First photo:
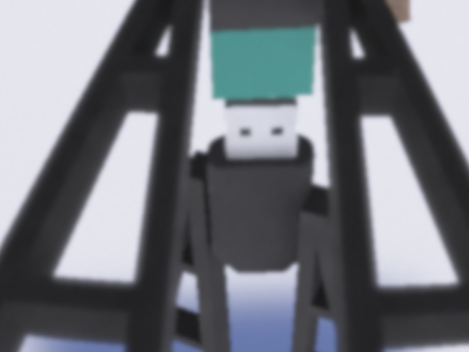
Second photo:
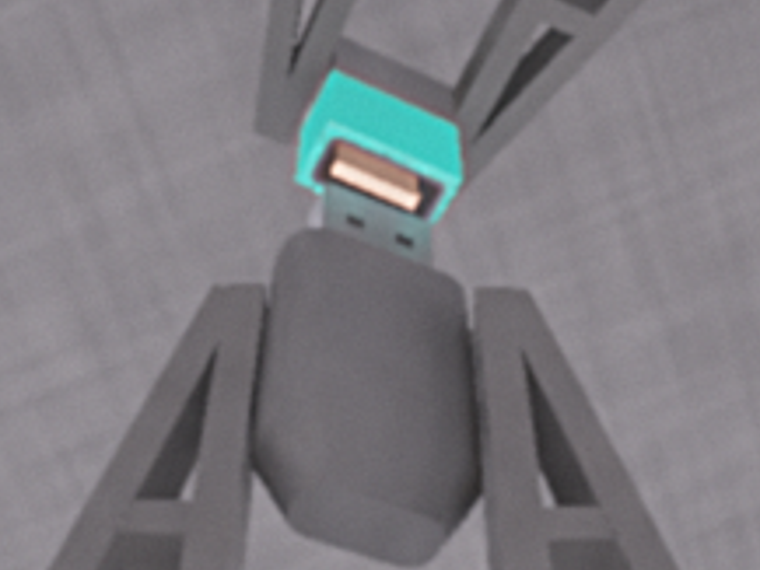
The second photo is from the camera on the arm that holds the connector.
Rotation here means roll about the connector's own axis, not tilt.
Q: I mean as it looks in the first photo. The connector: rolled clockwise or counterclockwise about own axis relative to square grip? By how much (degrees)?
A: Counterclockwise, 24.0 degrees
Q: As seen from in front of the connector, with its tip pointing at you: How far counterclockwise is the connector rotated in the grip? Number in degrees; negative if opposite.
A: 24.0
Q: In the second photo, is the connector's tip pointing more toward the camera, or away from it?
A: Away
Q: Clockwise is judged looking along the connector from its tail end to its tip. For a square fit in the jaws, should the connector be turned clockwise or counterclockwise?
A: Counterclockwise
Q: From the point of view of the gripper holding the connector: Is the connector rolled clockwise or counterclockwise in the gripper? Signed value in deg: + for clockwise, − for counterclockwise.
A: 24.0
